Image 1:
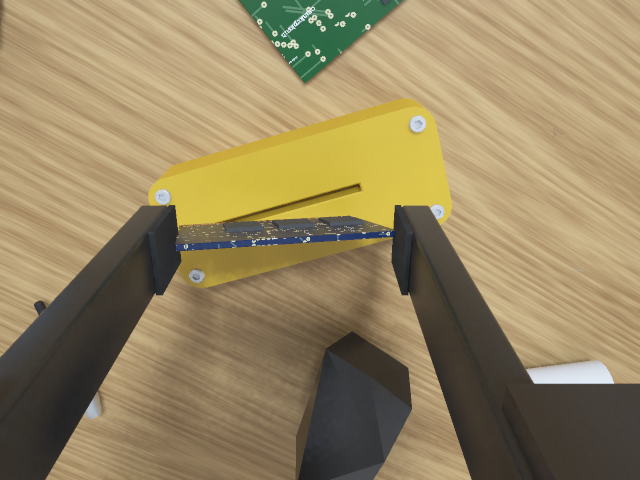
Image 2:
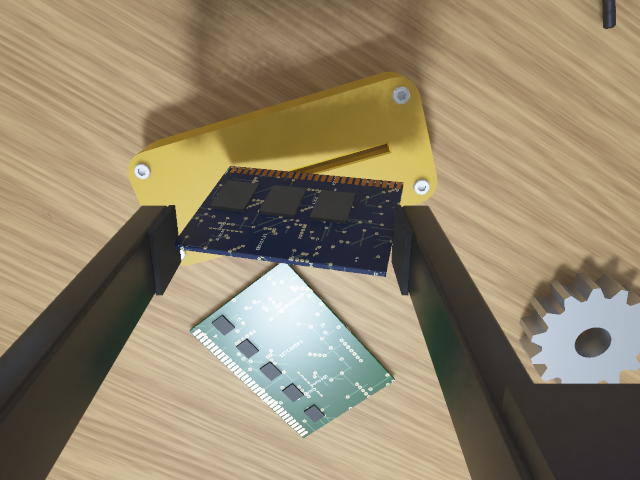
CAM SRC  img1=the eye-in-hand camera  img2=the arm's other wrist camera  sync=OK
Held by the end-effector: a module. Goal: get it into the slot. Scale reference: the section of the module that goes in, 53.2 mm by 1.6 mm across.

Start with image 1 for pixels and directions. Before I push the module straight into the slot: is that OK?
Not yet. Swing the module's tail end 10 degrees left and 18 degrees to the far side, pivoting on its leading end. Twist it 16 degrees counterclockwise, as seen from its tail end. Move the module 2.6 mm right and 1.7 mm to the near side. Then guide it straight in.

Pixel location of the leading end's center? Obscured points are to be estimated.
[268, 222]

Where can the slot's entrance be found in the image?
[279, 210]

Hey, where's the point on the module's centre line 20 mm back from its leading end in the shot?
[278, 230]

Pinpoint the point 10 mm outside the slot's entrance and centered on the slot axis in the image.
[277, 221]

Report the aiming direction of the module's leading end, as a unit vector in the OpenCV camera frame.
[-0.23, -0.13, 0.96]

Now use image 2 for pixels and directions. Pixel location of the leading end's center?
[314, 175]

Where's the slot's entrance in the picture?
[304, 171]

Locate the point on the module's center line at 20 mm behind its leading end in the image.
[296, 213]

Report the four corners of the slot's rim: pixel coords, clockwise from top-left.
[222, 190], [388, 143], [390, 151], [225, 198]

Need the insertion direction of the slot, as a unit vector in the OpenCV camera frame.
[0.00, -0.39, 0.92]

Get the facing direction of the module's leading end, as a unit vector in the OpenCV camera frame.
[0.23, -0.60, 0.77]

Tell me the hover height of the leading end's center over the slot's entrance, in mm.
8.3

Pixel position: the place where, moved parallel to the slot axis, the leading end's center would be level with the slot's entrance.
[314, 168]

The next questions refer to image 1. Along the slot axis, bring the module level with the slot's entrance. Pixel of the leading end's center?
[270, 213]
